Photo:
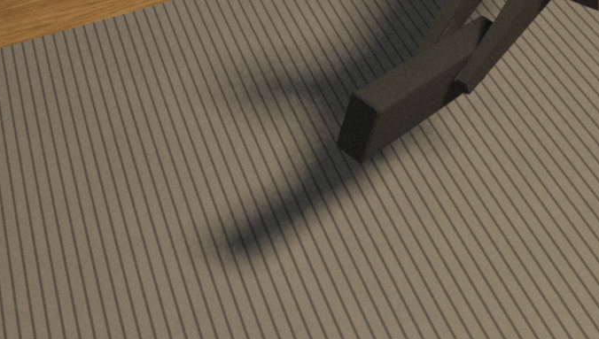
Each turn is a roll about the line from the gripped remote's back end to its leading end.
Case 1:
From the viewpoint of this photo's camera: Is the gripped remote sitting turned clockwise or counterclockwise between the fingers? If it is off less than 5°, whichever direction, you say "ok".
clockwise
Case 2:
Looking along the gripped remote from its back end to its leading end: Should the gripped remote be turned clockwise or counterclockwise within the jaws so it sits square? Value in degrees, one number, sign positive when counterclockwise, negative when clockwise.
-11
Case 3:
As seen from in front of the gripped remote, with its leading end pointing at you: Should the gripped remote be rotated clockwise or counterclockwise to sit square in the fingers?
counterclockwise
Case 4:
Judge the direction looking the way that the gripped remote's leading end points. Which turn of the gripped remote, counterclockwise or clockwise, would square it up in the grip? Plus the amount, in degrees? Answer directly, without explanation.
clockwise, 11°
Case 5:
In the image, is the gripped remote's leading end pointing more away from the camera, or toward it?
toward
